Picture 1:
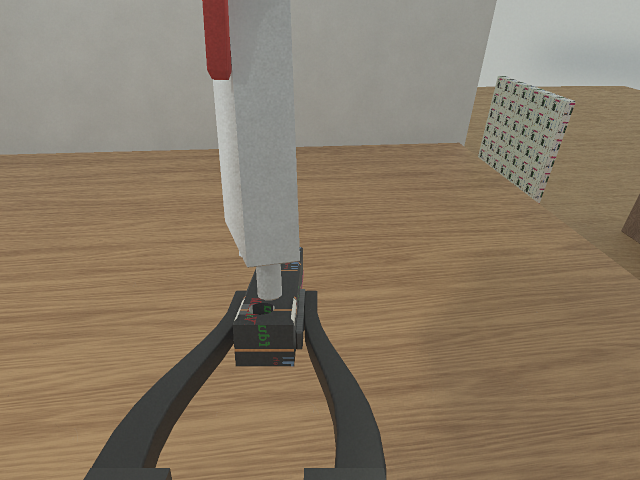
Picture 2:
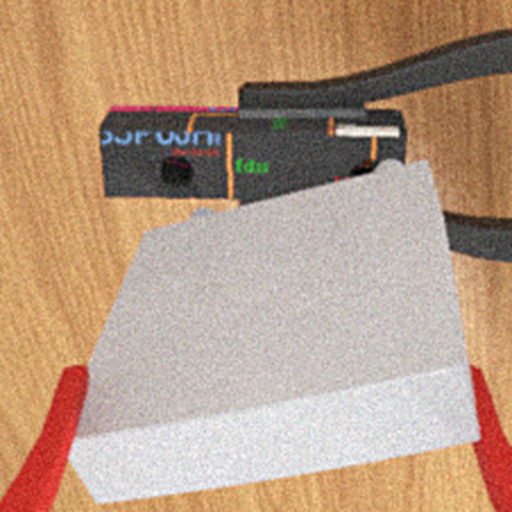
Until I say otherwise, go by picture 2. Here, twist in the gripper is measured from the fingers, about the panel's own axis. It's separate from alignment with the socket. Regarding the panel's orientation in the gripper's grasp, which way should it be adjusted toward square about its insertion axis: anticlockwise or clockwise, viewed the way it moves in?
Clockwise

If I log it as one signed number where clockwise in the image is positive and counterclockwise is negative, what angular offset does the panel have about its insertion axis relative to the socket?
-18°

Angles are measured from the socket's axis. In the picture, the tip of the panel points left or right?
right

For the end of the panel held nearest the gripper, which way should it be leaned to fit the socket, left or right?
right

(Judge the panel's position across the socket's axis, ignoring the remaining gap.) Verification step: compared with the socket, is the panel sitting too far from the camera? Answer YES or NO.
YES

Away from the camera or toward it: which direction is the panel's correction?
Toward the camera.

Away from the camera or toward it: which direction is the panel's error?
Away from the camera.

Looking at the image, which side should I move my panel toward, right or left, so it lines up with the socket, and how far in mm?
Left, 6 mm

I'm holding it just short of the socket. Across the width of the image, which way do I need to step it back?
To the left.

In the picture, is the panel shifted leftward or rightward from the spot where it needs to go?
It's shifted rightward.
